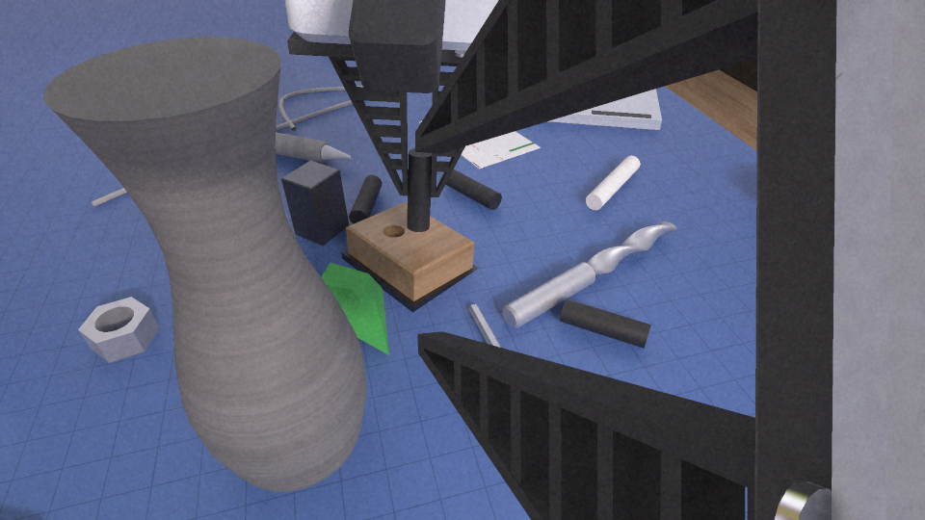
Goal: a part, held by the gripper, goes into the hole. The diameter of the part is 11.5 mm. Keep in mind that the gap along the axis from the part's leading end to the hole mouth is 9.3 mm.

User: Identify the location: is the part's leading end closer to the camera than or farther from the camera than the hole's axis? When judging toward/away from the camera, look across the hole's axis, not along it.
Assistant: closer
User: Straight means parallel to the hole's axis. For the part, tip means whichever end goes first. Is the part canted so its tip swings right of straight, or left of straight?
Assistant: Left
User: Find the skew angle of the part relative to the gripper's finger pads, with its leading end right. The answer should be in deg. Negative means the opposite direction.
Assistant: -1.4
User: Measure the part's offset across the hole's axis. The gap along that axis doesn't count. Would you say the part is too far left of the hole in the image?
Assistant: No
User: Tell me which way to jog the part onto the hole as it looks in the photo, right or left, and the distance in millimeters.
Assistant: Left, 12.6 millimeters
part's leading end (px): (418, 226)
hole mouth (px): (393, 231)
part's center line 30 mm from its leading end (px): (420, 172)
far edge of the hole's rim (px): (393, 225)
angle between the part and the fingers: 8.6°
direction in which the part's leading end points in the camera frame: [-0.08, 0.84, 0.54]
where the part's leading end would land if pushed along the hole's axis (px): (418, 241)
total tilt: 3.7°
